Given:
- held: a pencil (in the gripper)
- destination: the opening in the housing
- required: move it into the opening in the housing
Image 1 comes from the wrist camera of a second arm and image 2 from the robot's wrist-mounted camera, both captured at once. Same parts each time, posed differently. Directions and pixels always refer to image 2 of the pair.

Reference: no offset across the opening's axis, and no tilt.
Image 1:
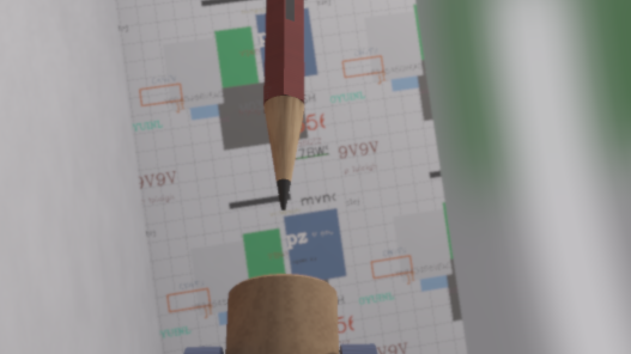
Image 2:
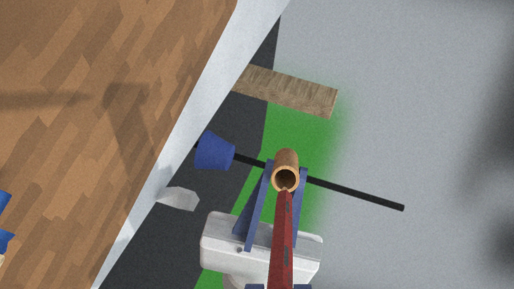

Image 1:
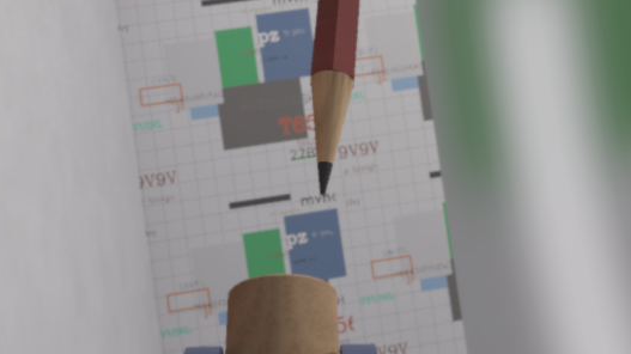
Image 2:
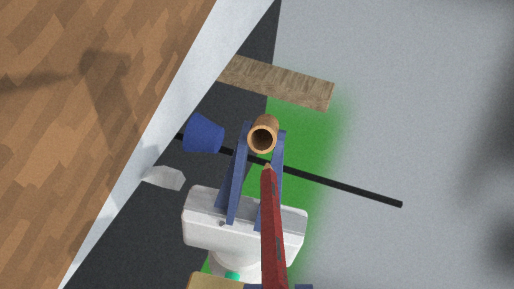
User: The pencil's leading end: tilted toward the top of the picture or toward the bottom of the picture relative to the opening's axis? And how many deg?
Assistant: 7° up

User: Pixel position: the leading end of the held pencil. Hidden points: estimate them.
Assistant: [267, 161]

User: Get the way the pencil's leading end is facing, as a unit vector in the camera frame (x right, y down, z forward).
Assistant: [-0.09, -0.31, 0.95]

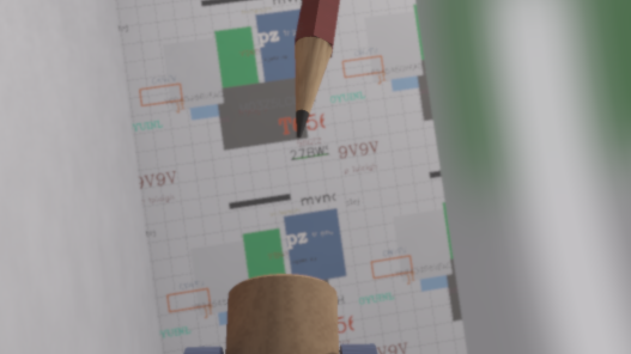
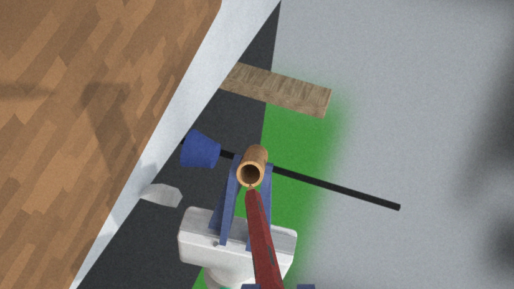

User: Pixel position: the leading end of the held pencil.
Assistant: [250, 185]

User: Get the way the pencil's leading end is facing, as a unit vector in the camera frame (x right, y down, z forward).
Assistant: [-0.17, -0.20, 0.97]

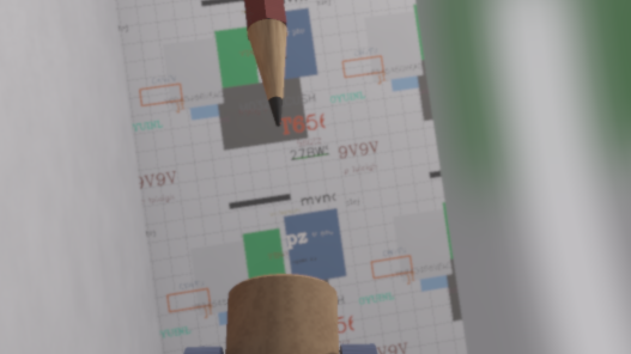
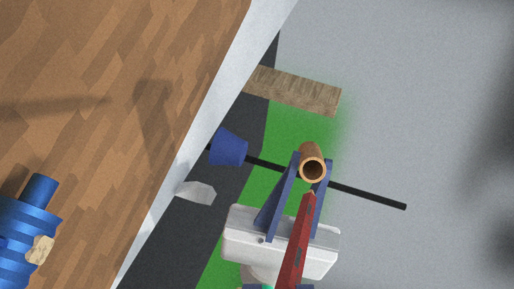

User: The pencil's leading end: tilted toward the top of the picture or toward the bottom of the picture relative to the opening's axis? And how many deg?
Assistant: 1° down

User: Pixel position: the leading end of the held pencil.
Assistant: [311, 189]

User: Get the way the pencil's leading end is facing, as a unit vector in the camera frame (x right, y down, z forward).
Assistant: [0.09, -0.18, 0.98]
